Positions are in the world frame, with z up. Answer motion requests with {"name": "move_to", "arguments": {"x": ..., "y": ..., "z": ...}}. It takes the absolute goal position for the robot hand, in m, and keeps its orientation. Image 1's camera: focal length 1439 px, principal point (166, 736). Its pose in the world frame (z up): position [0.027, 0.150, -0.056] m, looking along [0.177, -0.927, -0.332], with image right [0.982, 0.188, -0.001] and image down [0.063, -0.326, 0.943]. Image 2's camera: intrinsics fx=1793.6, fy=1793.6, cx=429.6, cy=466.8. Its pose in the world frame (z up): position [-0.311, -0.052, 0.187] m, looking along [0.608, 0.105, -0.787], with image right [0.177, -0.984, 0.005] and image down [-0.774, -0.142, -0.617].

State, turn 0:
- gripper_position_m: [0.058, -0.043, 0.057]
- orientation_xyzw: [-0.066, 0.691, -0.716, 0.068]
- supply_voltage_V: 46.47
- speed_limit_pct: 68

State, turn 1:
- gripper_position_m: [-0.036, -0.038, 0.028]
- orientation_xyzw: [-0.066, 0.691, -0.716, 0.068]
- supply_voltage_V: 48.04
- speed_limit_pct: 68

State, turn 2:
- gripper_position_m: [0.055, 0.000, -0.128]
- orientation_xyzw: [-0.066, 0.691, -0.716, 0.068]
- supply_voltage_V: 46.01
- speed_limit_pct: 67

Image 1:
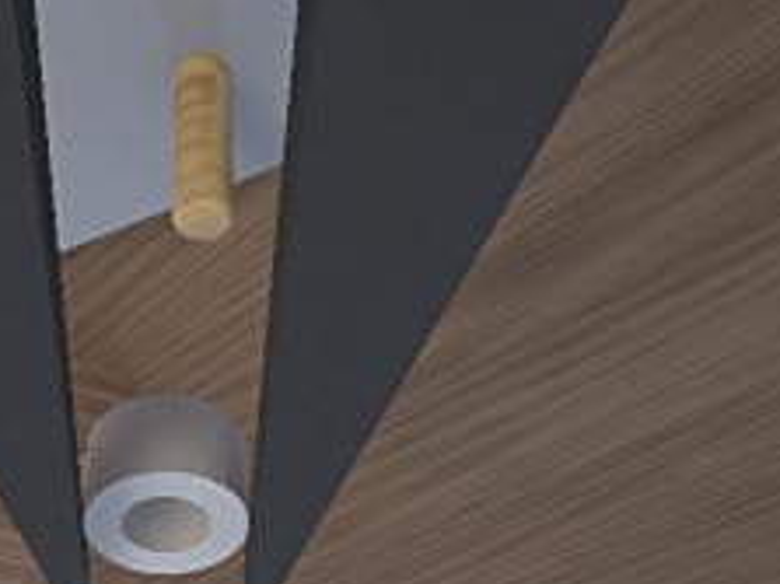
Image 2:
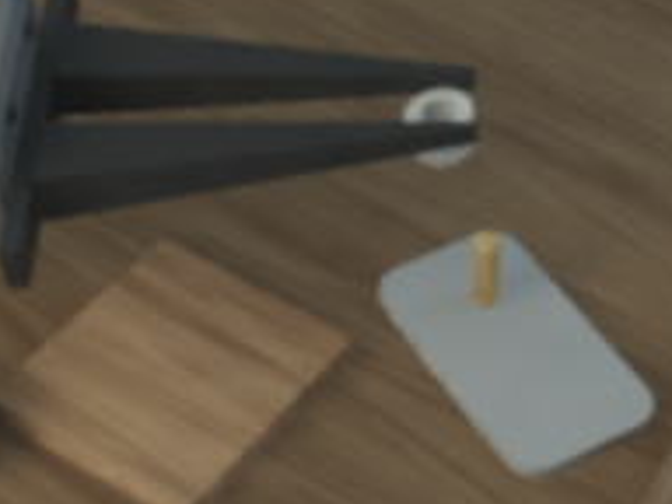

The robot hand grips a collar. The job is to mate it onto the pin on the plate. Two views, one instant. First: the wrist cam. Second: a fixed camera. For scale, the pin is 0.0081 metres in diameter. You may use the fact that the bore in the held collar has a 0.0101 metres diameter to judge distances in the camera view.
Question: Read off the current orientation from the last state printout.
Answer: [-0.066, 0.691, -0.716, 0.068]

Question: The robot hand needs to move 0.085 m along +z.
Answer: {"name": "move_to", "arguments": {"x": 0.055, "y": 0.000, "z": -0.043}}

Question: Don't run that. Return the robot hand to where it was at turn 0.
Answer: {"name": "move_to", "arguments": {"x": 0.058, "y": -0.043, "z": 0.057}}
